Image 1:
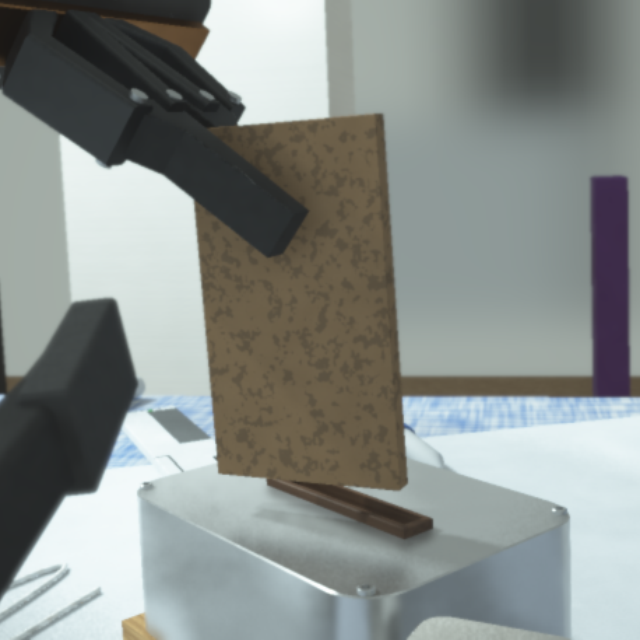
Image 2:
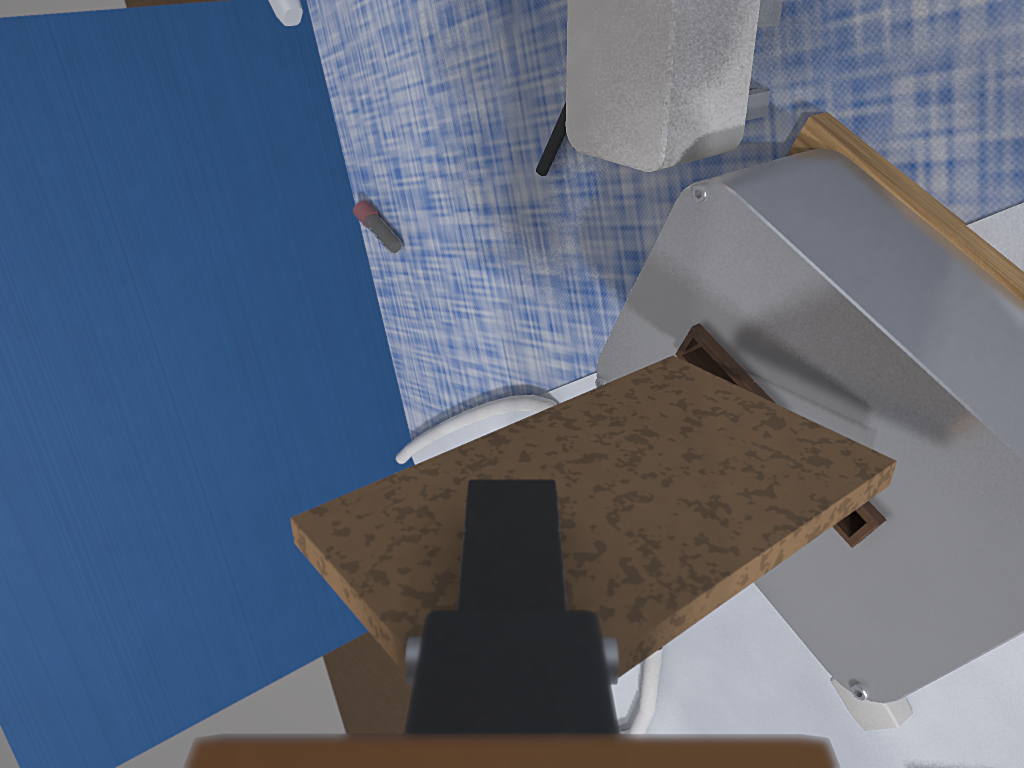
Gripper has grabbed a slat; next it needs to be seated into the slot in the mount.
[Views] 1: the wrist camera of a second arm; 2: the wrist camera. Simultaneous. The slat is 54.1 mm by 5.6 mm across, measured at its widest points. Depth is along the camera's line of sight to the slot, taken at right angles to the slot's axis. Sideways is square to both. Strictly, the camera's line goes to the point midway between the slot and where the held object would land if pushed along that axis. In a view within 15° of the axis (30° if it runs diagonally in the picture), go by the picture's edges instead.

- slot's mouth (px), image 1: (343, 495)
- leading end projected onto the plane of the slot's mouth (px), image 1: (311, 505)
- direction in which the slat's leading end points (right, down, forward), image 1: [0.07, 0.99, 0.12]
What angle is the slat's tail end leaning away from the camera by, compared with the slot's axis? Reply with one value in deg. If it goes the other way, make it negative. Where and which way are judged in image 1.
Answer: -1
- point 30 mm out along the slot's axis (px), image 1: (339, 388)
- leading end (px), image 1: (309, 479)
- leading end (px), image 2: (770, 413)
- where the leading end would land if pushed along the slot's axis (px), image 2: (792, 401)
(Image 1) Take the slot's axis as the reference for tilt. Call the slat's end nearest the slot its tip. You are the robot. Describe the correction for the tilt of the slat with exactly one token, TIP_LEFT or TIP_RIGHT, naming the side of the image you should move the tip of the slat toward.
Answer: TIP_LEFT
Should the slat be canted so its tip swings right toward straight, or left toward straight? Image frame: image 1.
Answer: Left
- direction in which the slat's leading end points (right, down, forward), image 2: [0.78, -0.30, 0.54]
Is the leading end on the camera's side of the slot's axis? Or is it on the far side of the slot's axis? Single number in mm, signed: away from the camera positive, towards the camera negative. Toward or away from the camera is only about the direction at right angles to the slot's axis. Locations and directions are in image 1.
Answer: -7.1
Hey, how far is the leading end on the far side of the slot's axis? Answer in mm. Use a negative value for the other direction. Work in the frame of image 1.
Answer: -7.1
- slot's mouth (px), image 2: (767, 432)
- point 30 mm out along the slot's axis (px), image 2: (674, 483)
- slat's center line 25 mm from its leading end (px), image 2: (691, 455)
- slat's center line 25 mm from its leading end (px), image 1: (302, 387)
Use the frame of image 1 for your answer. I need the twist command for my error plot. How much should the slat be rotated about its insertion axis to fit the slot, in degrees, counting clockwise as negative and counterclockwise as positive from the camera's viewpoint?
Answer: -25°
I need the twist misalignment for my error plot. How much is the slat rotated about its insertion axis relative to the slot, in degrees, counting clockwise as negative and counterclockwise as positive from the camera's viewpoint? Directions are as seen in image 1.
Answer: 25°
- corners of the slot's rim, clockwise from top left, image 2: (692, 337), (866, 522), (849, 537), (681, 355)
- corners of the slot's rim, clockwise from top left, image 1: (274, 475), (292, 470), (422, 517), (404, 524)
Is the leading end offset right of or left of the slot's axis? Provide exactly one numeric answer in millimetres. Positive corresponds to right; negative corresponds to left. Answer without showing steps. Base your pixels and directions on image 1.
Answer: -9.0
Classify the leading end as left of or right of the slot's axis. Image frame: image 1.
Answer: left
